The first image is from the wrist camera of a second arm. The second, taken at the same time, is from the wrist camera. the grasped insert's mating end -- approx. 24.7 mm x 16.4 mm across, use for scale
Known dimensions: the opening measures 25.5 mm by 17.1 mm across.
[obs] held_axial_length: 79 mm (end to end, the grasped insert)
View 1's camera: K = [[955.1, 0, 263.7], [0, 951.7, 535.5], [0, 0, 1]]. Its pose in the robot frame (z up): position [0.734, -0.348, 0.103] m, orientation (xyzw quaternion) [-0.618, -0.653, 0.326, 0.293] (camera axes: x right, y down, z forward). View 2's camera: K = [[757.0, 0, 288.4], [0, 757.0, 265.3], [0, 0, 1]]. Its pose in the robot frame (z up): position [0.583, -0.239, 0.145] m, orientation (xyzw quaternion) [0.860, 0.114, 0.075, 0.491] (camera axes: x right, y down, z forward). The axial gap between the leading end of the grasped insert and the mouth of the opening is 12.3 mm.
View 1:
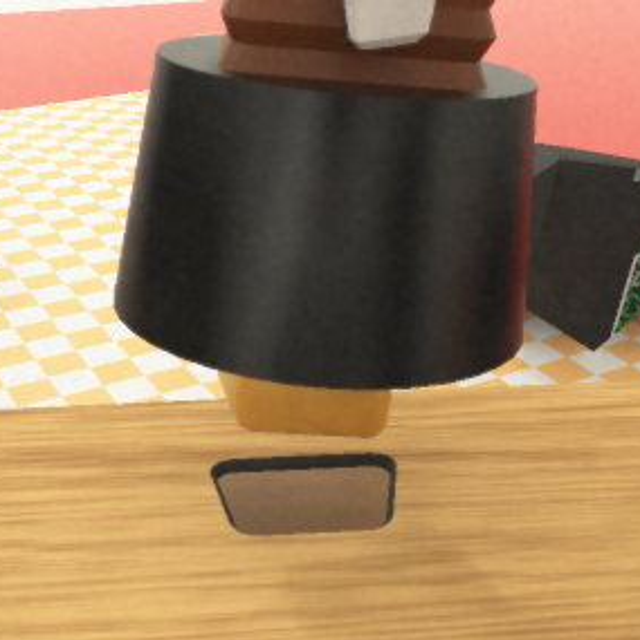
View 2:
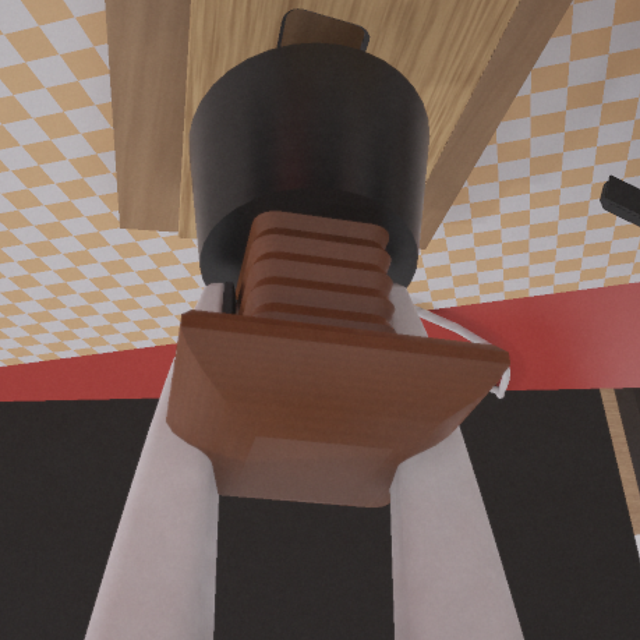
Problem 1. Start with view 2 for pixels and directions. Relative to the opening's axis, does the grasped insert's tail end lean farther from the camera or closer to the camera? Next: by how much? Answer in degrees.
6° closer
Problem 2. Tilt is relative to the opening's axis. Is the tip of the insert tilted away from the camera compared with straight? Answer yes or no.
yes
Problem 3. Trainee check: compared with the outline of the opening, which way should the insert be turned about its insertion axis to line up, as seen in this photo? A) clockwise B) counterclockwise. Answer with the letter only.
B
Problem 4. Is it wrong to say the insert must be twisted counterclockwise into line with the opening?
No
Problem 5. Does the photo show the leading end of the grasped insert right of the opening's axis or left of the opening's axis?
Left
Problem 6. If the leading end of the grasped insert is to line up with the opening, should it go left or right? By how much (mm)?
3 mm right
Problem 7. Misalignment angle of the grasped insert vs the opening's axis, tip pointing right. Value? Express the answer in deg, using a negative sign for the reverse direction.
1
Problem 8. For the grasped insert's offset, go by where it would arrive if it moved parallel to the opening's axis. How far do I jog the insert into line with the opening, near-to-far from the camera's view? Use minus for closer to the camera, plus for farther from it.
+1 mm
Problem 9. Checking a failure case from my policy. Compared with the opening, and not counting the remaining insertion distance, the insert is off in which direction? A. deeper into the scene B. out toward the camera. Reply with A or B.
B
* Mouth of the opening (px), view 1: (307, 492)
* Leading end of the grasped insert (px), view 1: (307, 407)
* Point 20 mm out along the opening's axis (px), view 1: (308, 365)
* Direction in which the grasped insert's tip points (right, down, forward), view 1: [-0.08, 0.82, 0.57]
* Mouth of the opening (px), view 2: (318, 62)
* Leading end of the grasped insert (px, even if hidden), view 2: (307, 103)
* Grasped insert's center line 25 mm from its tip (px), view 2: (307, 193)
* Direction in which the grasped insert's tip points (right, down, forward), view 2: [0.02, -0.80, 0.59]
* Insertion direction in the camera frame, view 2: [-0.02, -0.86, 0.51]
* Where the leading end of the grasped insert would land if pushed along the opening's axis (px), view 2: (306, 60)
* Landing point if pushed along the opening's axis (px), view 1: (306, 481)
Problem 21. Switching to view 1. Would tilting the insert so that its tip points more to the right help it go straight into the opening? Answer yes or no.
yes
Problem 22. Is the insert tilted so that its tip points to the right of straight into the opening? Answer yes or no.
no
